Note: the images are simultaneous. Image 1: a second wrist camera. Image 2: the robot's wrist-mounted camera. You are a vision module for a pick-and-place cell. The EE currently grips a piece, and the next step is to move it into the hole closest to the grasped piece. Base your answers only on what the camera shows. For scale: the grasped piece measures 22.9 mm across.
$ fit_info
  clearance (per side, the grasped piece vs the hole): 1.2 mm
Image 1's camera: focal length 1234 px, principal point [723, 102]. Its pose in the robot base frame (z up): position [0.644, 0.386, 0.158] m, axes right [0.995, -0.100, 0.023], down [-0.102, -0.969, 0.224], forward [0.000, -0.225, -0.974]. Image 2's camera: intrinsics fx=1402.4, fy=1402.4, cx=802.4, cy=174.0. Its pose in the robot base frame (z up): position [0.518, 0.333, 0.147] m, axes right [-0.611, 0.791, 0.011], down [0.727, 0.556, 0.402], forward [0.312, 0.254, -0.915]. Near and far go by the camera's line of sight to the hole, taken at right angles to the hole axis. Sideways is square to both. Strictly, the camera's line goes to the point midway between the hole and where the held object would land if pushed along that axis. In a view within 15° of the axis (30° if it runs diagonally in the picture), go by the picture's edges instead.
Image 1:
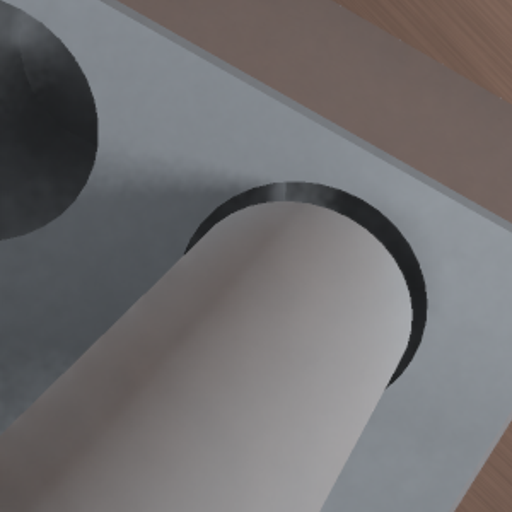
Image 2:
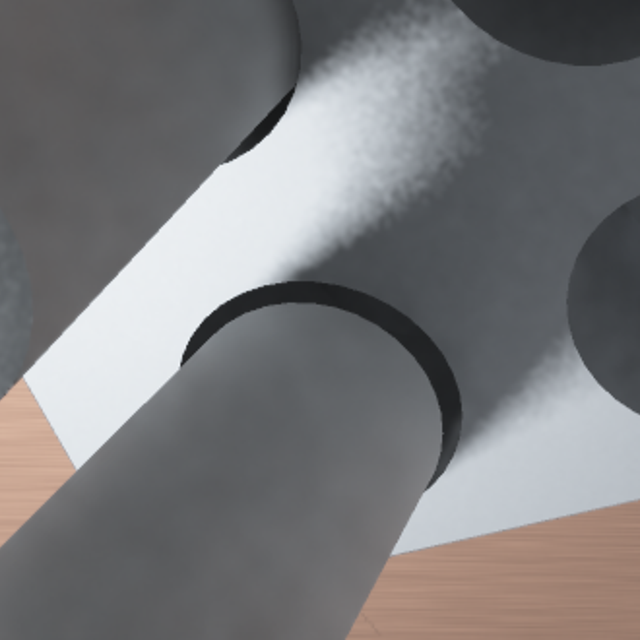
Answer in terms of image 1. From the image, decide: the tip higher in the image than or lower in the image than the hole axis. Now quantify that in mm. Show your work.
Tip at [301, 302], hole at [302, 300]
Gap along the axis ≈ 1.2 mm
Pushed straight in, it lands at [305, 297]
Its miss has a component of 2.6 px toward the top of the picture
Scale that way ≈ 9.27 px/mm
Offset = 2.6 / 9.27 = 0.3 mm
=> Higher, 0.3 mm

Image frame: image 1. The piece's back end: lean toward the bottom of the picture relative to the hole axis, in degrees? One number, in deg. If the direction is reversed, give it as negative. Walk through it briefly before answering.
Tip at [301, 302]
30 mm back along its center line: [166, 482]
If it were straight, that would be at [180, 450]
The difference has a component of 32.3 px toward the bottom of the picture
At about 11.82 px/mm, that's 32.3 / 11.82 = 2.7 mm
Its back end leans asin(2.7 / 30) = 5° that way, so its tip points toward the top of the picture
=> 5

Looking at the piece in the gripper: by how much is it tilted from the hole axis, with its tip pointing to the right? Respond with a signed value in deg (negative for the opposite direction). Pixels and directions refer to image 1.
3

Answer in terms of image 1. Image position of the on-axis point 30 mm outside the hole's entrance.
[183, 446]

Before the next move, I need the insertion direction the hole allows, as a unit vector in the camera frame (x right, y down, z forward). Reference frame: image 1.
[-0.02, -0.22, 0.97]

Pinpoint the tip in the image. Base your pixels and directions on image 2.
[317, 416]

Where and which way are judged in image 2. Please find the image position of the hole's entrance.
[320, 405]

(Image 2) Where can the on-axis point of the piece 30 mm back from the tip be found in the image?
[163, 624]

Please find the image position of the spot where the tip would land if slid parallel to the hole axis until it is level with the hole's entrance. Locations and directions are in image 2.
[321, 409]
